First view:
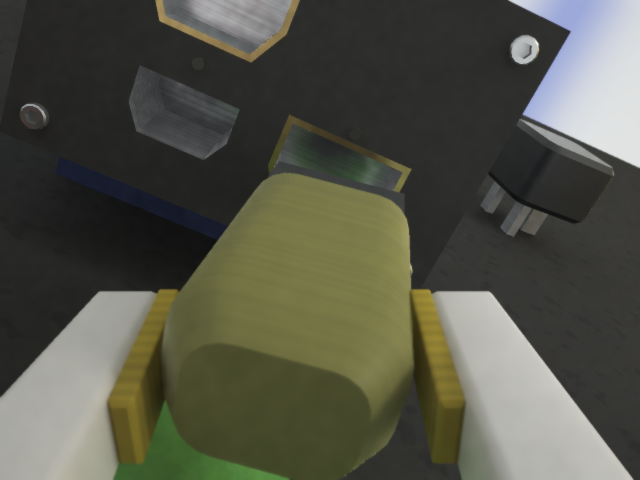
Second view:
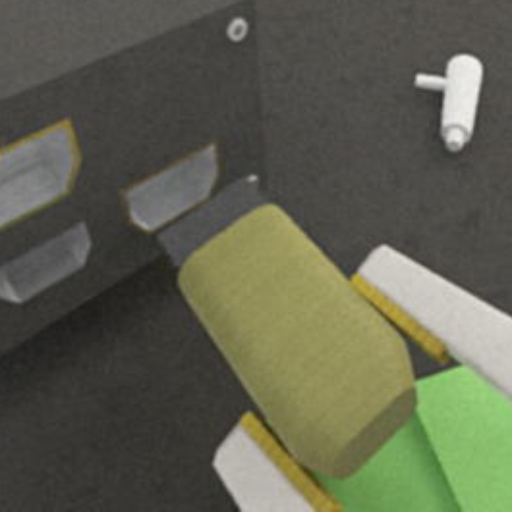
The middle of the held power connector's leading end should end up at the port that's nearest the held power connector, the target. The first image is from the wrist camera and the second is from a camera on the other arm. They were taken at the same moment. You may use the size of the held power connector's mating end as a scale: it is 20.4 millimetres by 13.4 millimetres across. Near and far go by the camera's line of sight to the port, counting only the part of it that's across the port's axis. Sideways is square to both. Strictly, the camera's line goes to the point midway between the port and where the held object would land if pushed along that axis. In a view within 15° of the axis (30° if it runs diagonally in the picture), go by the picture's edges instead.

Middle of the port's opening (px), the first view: (331, 183)
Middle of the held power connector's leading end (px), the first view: (331, 215)
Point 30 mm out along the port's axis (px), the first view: (325, 256)
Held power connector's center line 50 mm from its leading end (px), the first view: (271, 409)
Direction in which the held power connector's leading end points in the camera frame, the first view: [0.12, -0.37, 0.92]
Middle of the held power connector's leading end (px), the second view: (210, 223)
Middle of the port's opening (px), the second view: (175, 191)
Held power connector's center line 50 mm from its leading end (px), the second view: (373, 428)
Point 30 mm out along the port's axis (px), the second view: (262, 280)
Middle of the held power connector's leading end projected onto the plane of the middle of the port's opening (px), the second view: (180, 193)
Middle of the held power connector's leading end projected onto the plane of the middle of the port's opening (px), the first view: (333, 192)

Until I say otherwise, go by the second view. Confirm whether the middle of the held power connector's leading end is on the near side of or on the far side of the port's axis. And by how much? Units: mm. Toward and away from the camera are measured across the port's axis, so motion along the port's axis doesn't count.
Far side, 1.7 mm

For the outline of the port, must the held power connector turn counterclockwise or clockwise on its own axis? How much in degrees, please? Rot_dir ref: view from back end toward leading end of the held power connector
Clockwise, 11°

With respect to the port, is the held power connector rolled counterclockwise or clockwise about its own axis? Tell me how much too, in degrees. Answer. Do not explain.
Counterclockwise, 11°

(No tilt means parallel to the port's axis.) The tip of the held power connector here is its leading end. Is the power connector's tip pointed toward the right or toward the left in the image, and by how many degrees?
Toward the right, 4°

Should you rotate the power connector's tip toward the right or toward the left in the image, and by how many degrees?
Toward the left, 4°

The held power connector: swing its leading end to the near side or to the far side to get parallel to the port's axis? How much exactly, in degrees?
Near side, 2°

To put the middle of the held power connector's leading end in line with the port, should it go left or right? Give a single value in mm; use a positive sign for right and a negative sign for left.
-0.4

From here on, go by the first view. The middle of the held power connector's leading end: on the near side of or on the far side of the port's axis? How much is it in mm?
Far side, 1.7 mm

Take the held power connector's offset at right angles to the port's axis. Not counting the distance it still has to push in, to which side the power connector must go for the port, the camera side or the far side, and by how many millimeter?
To the camera side, 1.7 mm.
